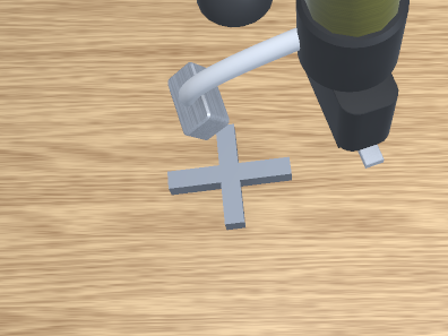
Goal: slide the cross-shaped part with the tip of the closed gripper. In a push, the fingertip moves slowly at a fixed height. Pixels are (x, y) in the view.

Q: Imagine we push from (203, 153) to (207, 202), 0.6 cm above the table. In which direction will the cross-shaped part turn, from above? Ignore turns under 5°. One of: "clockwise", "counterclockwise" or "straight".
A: counterclockwise
